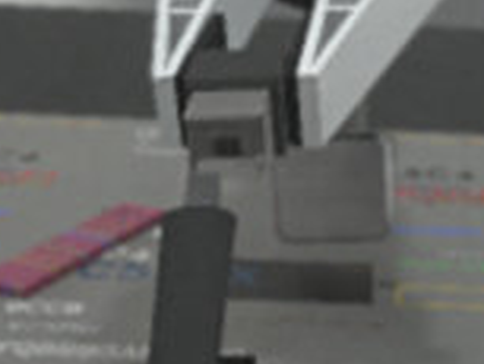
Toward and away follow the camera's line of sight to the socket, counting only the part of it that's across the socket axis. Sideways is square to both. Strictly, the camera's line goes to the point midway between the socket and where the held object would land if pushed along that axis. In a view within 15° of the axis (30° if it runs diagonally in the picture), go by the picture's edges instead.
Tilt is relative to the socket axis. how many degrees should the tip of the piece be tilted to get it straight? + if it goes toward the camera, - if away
-3.2°

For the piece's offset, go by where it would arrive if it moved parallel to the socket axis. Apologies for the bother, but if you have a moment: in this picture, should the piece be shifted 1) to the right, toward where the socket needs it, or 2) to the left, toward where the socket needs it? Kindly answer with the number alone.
1

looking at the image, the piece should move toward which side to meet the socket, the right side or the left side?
the right side

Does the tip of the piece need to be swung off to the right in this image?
Yes.

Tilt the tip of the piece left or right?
Right

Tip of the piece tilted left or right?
Left

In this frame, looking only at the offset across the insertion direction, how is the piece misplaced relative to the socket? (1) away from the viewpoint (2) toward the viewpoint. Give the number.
2

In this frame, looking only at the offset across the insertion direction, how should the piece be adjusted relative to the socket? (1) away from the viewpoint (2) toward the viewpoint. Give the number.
1

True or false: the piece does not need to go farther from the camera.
False
